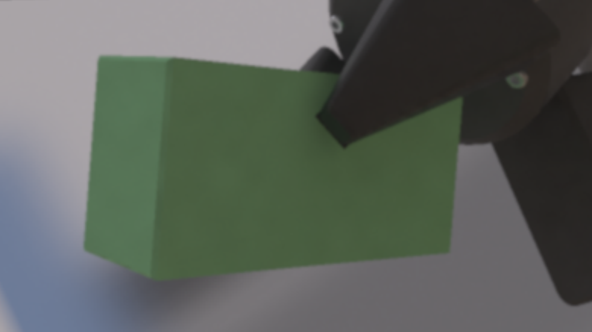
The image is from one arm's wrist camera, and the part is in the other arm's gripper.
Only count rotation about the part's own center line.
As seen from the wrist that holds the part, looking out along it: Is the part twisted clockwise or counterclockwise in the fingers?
Counterclockwise
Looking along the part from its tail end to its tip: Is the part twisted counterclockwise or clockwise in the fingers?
Counterclockwise
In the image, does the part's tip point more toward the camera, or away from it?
Toward
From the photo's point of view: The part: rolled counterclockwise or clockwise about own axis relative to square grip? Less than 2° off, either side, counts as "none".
Clockwise
